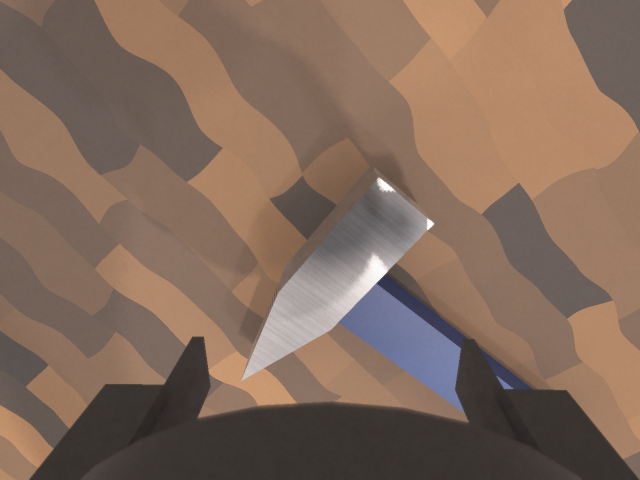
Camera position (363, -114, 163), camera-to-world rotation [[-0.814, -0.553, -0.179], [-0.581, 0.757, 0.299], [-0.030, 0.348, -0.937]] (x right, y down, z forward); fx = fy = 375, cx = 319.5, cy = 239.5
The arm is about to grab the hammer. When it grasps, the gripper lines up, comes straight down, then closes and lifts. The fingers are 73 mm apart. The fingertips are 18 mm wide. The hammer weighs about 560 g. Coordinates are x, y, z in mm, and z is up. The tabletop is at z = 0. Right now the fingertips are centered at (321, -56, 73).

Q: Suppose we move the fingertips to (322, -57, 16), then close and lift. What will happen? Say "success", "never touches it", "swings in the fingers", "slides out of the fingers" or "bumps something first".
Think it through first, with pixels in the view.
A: Open fingertips: (246, 272) and (414, 272)
Their height above the table: 16 mm
Way in: clear.
The fingers overlap it by 12 mm from their tips.
Width at the pads: 49 mm
Once gripped, the pads press on it about 30° from head-on.
Weight: about 560 g
Center of mass: (344, 278), 5 mm horizontally from the middle of where it's gripped
The pads can hold that.
Answer: success

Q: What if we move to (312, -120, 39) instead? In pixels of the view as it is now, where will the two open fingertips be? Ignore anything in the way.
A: (356, 179) and (580, 178)

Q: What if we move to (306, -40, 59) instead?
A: (235, 385) and (446, 388)

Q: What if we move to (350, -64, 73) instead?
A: (130, 287) and (397, 288)

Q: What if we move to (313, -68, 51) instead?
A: (264, 306) and (478, 307)

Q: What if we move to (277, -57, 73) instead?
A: (330, 426) and (565, 430)

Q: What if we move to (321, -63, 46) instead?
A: (241, 298) and (448, 299)
